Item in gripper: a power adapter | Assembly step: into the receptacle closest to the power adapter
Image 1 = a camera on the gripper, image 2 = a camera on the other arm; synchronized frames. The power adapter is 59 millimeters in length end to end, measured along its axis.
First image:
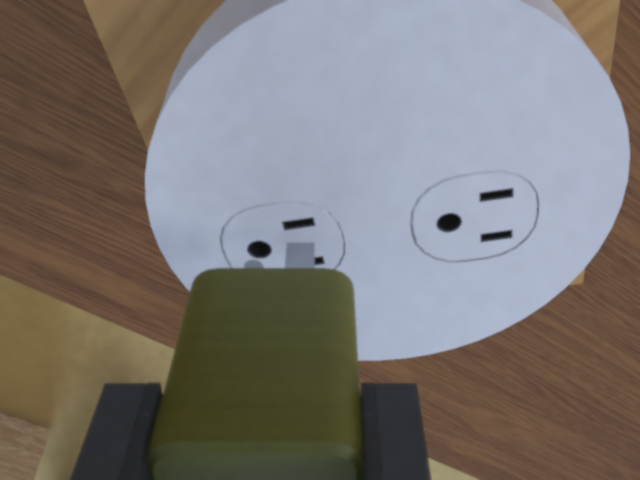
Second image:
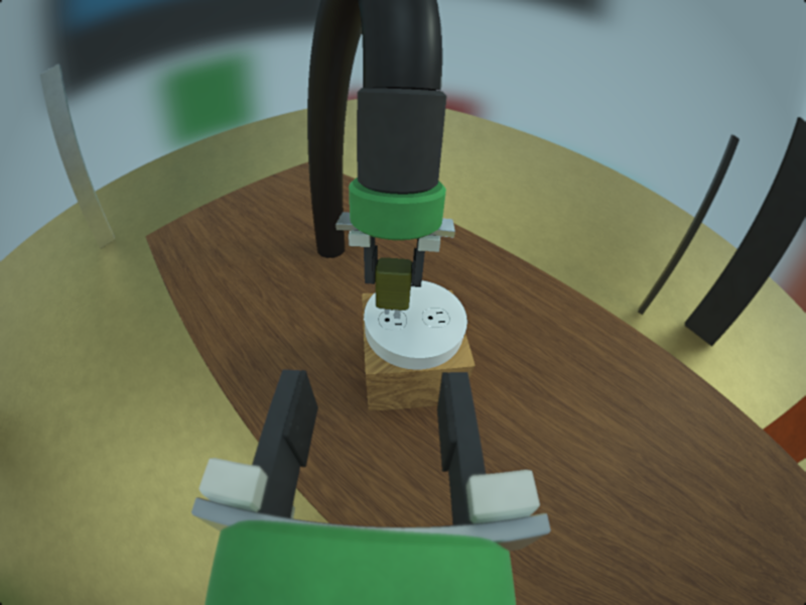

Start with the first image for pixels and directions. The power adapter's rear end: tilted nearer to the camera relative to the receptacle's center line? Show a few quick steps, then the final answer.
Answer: If it were straight, the power adapter would be seen about 45° from end-on
It's seen about 39° from end-on
Its rear end leans 45 - 39 = 6° nearer to the camera, so its tip points further from the camera
Answer: yes
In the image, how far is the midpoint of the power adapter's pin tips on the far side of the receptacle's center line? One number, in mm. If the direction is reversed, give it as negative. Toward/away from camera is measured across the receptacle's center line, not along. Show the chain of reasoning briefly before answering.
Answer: The first image: tip at [279, 266], receptacle at [283, 246]
The second image: tip at [392, 313], receptacle at [392, 319]
Let g be the gap along the axis, d the offset away from the first image's camera, and s the offset to the right in the first image
s ≈ -0.7 mm
In the first image it looks 4.7 mm out along the axis: 0.68 g + 0.73 d = 4.7
In the second image it looks 5.8 mm out along the axis: 0.65 g - 0.75 d - 0.09 s = 5.8
Solving: g = 7.8 mm, d = -0.9 mm
Answer: -0.9
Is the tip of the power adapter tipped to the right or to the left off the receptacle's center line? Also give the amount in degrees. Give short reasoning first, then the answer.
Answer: Tip at [279, 266]
50 mm back along its center line: [262, 450]
If it were straight, that would be at [268, 468]
The difference has a component of 7.3 px to the left
At about 5.86 px/mm, that's 7.3 / 5.86 = 1.2 mm
Its rear end leans asin(1.2 / 50) = 1° that way, so its tip points to the right
Answer: right, 1°
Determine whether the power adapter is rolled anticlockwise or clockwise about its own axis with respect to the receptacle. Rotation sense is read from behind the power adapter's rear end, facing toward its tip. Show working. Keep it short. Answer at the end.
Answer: Across its tip, its midline runs from [243, 266] to [314, 266]
Matched to the receptacle, that would run from [244, 271] to [313, 261]
So it's rolled about 10° clockwise
Answer: clockwise
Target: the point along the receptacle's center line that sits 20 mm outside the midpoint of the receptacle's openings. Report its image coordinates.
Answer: [280, 308]
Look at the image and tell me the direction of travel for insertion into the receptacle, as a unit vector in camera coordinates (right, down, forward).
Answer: [-0.02, -0.67, 0.75]
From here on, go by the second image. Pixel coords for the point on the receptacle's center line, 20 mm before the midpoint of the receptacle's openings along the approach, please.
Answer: [393, 306]
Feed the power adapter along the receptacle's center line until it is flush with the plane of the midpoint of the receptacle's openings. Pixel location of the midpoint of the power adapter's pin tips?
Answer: [392, 318]
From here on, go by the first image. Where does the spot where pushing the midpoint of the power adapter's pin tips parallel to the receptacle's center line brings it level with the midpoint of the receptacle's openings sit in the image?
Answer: [280, 243]
